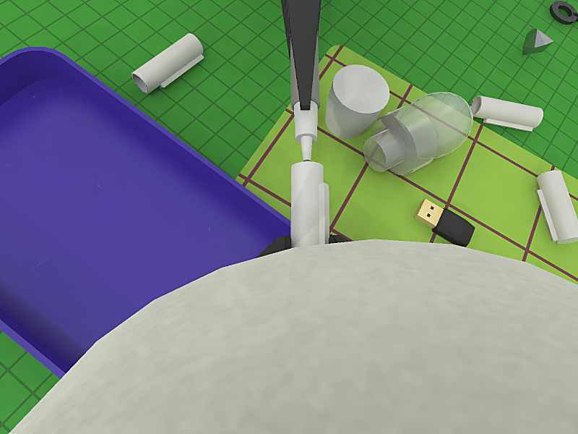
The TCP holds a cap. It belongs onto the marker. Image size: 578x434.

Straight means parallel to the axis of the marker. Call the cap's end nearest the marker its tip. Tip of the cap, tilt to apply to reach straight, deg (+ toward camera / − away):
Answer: -9°
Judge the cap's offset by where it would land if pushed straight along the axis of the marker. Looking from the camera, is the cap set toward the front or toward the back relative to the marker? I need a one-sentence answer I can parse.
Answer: It is set toward the front.
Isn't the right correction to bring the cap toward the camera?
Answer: No
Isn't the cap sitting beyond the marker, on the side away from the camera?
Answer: No
